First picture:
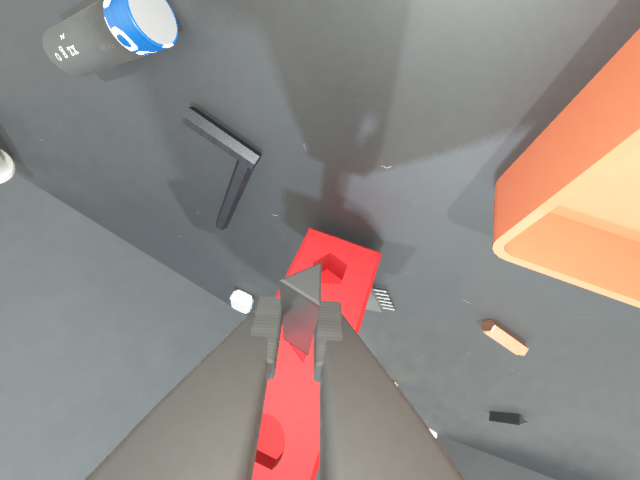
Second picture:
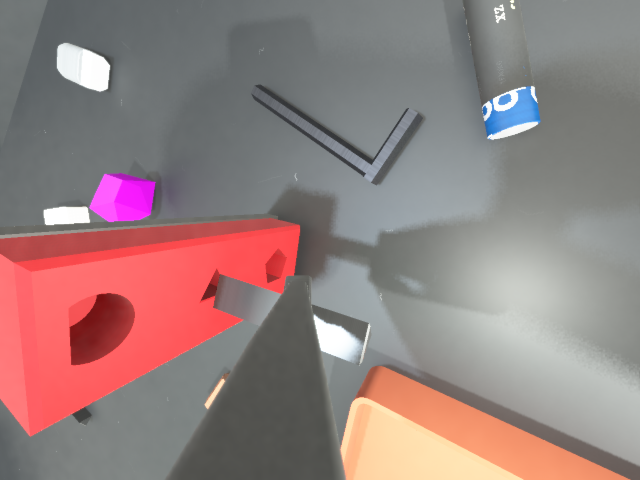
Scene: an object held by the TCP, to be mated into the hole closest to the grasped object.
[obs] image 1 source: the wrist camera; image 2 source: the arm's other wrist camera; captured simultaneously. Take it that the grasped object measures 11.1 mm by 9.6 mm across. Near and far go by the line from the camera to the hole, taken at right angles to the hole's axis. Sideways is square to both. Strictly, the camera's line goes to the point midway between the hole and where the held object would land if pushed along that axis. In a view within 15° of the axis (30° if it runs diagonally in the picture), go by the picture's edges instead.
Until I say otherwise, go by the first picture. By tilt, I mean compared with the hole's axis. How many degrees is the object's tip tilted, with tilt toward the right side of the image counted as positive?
-1.7°
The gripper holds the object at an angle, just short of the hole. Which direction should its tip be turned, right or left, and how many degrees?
Right, 1.7 degrees
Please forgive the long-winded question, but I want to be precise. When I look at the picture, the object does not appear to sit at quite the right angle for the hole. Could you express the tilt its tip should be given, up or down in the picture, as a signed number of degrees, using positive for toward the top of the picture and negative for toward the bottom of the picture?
+4.2°
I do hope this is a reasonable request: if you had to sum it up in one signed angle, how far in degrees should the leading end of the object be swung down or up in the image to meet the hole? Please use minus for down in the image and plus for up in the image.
+4.2°
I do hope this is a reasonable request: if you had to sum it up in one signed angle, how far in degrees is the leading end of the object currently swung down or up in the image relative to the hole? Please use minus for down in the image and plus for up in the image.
-4.2°
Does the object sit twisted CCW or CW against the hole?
It sits twisted 19.0° CCW.
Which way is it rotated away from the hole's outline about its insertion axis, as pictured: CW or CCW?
CCW
